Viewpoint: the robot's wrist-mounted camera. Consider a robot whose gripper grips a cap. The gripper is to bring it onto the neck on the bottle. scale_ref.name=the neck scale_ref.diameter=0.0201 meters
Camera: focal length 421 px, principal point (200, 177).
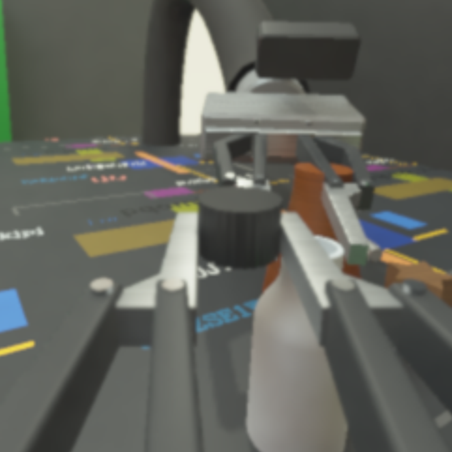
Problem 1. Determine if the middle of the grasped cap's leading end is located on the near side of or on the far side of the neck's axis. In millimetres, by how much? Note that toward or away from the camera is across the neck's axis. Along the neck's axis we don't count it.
13.0 mm to the near side
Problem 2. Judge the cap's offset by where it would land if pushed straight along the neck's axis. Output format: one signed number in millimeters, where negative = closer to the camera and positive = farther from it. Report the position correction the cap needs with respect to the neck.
13.0
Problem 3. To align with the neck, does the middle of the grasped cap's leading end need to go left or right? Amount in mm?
24.0 mm right
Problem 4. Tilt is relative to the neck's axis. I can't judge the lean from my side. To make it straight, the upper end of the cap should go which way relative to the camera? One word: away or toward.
away
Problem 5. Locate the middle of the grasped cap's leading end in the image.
(238, 250)
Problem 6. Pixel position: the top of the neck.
(312, 245)
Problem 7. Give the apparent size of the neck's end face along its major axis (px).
59
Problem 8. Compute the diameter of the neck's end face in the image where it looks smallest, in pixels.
20
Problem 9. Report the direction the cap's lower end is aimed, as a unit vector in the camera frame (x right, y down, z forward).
[0.00, 0.96, 0.26]
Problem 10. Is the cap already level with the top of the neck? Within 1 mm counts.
Yes
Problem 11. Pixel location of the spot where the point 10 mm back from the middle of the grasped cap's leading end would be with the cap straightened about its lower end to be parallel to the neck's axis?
(240, 220)
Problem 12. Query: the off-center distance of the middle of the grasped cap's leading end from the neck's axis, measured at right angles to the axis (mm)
27.3
